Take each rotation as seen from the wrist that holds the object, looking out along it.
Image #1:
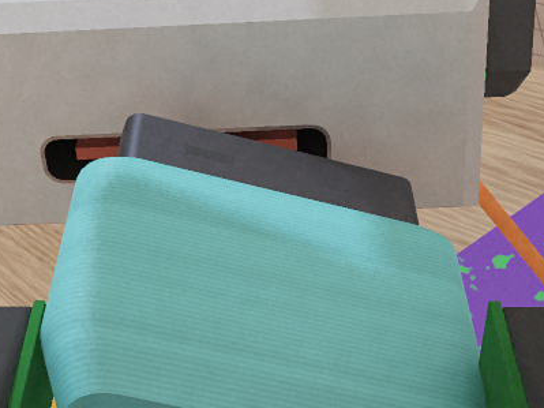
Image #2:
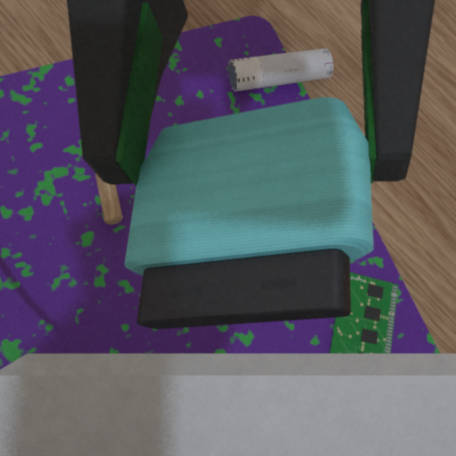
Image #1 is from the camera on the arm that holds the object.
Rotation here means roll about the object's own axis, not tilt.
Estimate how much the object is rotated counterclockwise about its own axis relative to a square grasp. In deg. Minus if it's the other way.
-18
